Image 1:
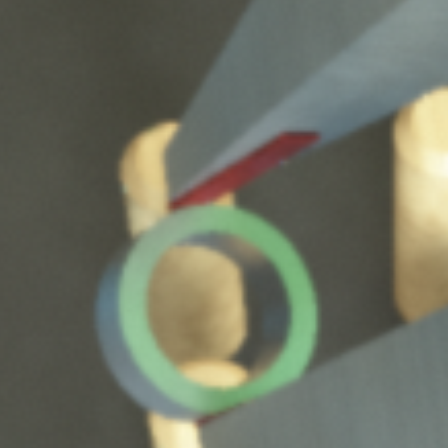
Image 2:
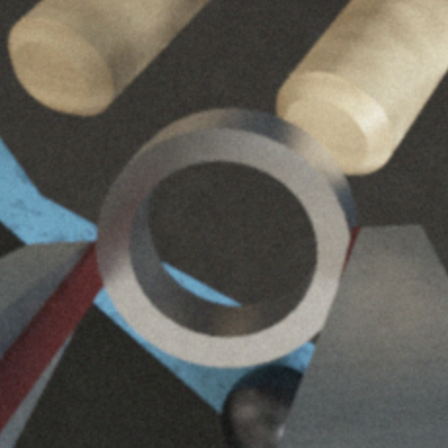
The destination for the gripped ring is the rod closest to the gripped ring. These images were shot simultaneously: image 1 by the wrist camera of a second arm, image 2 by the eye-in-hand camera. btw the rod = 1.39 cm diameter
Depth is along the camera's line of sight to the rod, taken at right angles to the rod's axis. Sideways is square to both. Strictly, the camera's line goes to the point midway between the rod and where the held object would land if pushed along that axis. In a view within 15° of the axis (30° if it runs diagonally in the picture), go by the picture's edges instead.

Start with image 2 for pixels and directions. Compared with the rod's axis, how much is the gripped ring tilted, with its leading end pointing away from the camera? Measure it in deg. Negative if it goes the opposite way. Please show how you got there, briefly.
If it were straight, the gripped ring would be seen about 53° from end-on
It's seen about 22° from end-on
Its back end leans 53 - 22 = 31° closer to the camera, so its leading end points farther from the camera
So: 31

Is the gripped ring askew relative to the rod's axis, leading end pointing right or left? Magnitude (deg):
4 degrees left
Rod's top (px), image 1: [206, 402]
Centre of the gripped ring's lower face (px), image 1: [193, 321]
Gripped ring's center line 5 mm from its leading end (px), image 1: [210, 313]
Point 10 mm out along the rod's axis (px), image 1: [200, 360]
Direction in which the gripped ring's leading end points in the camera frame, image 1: [-0.35, 0.28, 0.90]
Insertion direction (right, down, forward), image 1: [0.09, 0.59, 0.80]
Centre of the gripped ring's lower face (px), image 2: [237, 223]
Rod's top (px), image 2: [325, 135]
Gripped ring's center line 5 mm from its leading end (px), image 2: [228, 240]
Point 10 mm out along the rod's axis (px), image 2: [282, 195]
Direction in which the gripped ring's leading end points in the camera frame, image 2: [-0.02, -0.24, 0.97]
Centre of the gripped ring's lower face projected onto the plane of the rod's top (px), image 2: [305, 133]
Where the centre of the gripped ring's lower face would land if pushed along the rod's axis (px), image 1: [201, 384]
